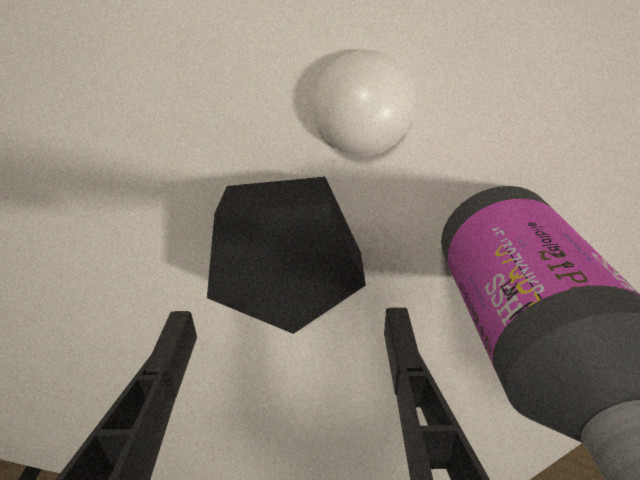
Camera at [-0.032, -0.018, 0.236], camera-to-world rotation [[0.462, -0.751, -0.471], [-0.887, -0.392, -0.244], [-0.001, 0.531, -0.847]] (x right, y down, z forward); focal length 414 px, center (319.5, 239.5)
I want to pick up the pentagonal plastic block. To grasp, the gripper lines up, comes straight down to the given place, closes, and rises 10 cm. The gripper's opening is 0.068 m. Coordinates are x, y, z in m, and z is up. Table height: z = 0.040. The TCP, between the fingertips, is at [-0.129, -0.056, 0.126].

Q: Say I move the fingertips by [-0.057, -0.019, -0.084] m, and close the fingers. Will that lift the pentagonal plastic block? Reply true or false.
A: false
